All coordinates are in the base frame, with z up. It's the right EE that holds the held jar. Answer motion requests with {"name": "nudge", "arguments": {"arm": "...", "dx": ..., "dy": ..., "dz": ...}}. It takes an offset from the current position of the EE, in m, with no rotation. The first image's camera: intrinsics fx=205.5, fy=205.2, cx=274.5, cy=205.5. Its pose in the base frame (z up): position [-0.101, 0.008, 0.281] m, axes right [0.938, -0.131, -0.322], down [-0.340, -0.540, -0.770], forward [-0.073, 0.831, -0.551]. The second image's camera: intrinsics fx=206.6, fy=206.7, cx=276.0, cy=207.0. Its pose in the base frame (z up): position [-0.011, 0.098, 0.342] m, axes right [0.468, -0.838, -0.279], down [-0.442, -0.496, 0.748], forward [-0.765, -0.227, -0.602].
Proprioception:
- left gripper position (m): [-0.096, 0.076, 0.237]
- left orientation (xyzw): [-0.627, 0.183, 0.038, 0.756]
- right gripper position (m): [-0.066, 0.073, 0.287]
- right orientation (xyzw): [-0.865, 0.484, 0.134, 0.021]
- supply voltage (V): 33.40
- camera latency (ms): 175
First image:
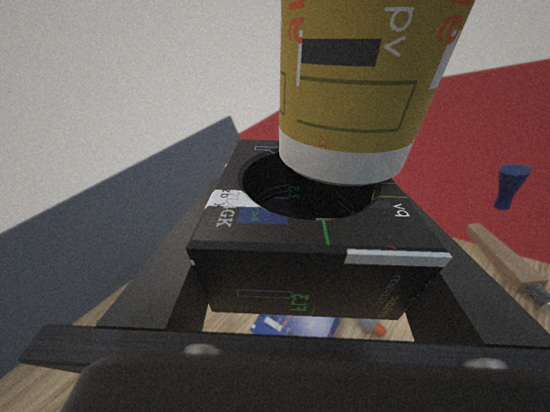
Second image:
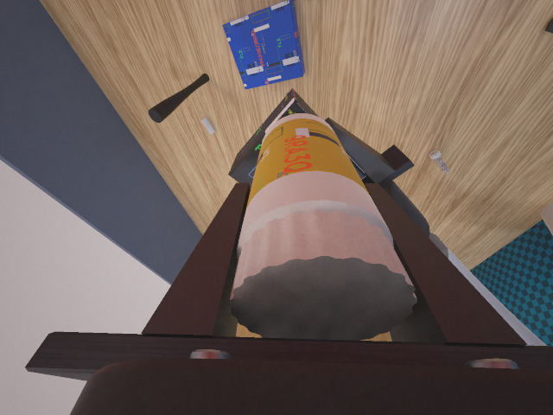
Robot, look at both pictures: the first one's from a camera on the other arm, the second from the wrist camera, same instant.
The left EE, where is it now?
[-0.096, 0.076, 0.237]

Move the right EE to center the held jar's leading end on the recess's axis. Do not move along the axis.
{"name": "nudge", "arguments": {"arm": "right", "dx": -0.012, "dy": -0.008, "dz": 0.003}}

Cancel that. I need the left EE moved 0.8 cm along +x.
{"name": "nudge", "arguments": {"arm": "left", "dx": 0.008, "dy": 0.000, "dz": 0.000}}

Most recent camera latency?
175 ms
